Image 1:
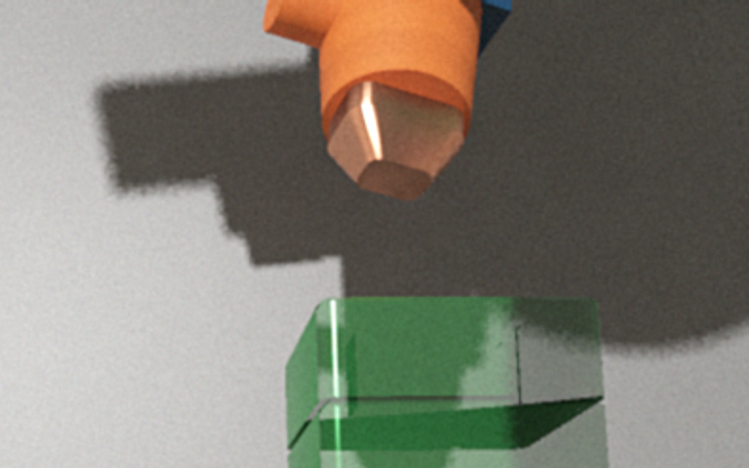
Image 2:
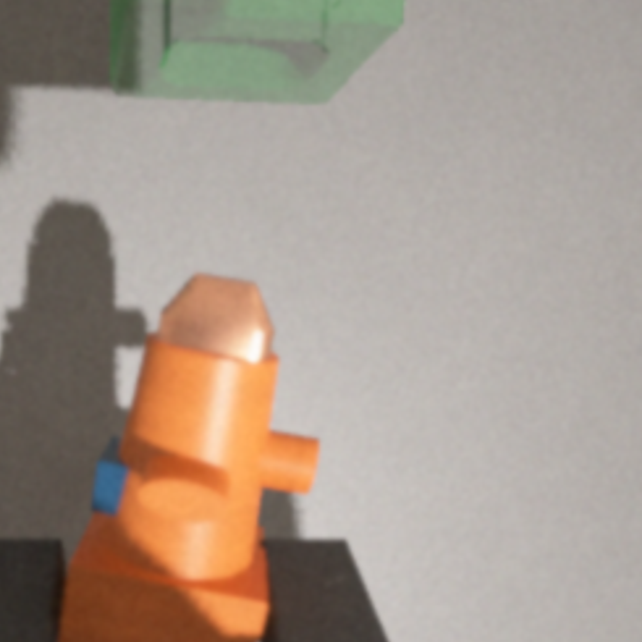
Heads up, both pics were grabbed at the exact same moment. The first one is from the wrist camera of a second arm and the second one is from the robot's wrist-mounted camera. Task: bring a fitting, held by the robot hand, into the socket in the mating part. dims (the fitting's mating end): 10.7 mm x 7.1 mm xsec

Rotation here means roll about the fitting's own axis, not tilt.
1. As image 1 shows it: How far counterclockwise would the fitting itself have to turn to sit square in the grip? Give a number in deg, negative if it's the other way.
+6.1
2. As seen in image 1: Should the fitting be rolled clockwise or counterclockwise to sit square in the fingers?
Counterclockwise
